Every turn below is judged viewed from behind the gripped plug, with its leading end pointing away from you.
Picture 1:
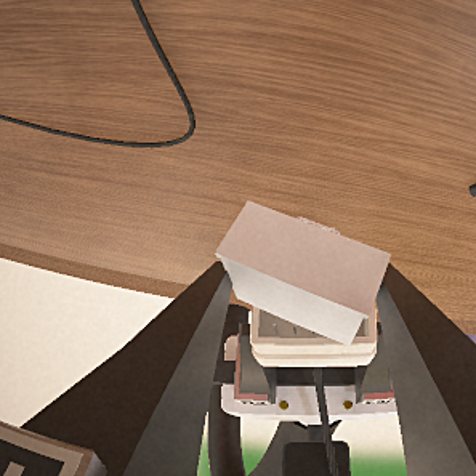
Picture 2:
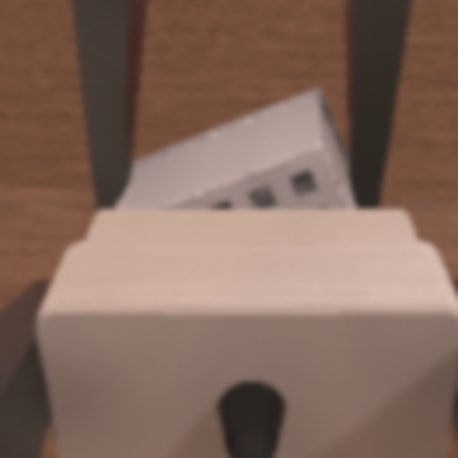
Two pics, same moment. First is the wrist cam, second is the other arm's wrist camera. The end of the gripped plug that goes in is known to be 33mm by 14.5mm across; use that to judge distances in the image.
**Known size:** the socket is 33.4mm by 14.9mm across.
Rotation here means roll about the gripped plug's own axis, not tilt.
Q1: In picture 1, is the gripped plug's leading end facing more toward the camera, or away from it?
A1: Away

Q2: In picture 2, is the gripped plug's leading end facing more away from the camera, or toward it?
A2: Toward

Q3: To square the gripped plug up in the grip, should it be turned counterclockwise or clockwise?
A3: Counterclockwise
